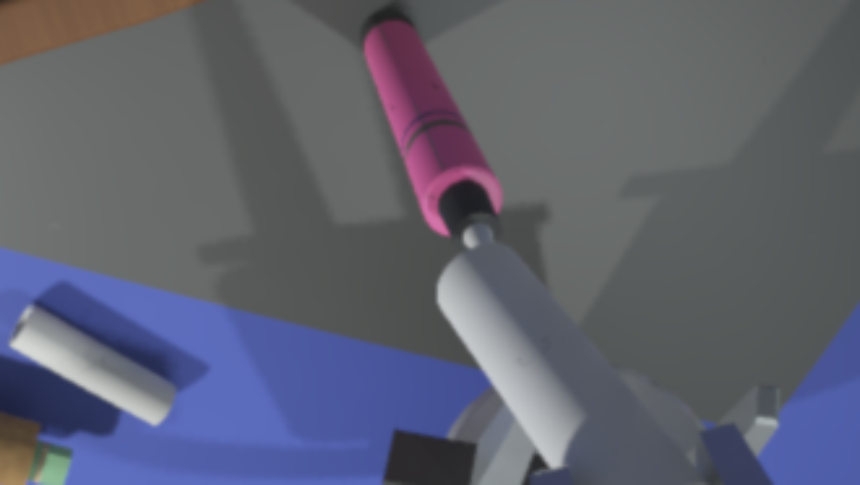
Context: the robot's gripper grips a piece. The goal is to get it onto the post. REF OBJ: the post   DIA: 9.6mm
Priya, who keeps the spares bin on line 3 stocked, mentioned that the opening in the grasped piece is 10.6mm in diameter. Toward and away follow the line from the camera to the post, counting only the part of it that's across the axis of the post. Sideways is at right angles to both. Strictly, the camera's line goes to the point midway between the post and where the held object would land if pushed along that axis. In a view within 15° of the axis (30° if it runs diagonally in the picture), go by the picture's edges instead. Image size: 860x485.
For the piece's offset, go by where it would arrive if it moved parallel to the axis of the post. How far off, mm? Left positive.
3 mm
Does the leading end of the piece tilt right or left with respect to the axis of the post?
Left
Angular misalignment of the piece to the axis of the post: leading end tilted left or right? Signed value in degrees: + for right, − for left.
-11
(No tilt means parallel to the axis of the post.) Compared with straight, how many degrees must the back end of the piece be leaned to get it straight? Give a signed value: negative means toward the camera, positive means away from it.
-6°
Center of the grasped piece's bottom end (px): (478, 281)
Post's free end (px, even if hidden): (488, 259)
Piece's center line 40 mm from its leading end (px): (611, 455)
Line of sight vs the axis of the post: 36°
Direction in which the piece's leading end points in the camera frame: [-0.31, -0.53, 0.79]
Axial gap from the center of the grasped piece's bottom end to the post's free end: 5 mm
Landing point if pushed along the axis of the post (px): (471, 264)
